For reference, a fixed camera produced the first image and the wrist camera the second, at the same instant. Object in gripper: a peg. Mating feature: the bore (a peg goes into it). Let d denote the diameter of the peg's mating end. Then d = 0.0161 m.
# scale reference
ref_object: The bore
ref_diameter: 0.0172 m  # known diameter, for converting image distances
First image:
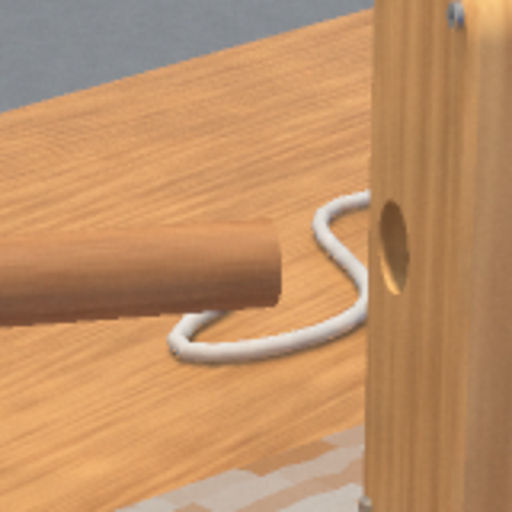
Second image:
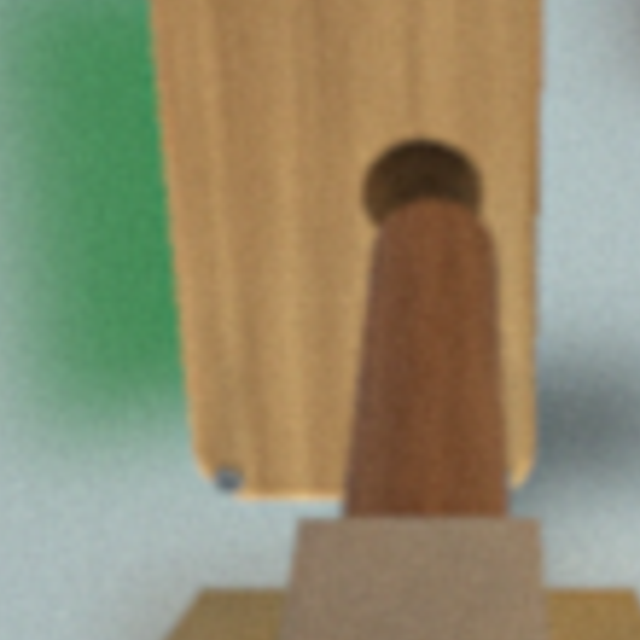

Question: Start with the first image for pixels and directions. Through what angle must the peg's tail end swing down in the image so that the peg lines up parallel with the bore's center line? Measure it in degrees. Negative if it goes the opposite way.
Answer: 0
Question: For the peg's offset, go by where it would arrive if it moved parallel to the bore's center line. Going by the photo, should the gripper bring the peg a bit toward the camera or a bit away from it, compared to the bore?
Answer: A bit toward the camera, 2.5 mm.
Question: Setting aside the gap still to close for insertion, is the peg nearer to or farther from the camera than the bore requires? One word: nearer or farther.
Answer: farther
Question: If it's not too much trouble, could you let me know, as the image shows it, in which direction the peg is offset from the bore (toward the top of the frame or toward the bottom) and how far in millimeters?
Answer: Toward the bottom of the frame, 1.1 mm
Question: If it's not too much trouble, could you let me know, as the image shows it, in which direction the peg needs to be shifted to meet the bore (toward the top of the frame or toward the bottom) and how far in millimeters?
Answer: Toward the top of the frame, 1.1 mm
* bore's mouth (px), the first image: [393, 247]
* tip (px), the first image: [270, 262]
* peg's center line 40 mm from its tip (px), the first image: [49, 278]
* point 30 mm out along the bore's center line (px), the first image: [231, 259]
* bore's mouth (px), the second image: [422, 194]
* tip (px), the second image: [434, 258]
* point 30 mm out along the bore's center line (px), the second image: [416, 301]
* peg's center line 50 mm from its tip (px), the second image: [425, 501]
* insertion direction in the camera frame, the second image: [0.00, -0.45, 0.89]
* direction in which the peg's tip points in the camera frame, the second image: [0.00, -0.45, 0.89]
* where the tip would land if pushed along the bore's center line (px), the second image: [437, 183]
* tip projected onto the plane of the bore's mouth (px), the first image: [389, 253]
